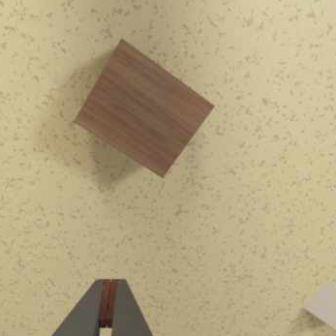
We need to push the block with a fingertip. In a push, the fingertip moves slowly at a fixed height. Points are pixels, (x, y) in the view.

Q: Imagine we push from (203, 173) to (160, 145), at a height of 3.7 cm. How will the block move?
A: It slides, and turns clockwise by about 10° (seen from above).
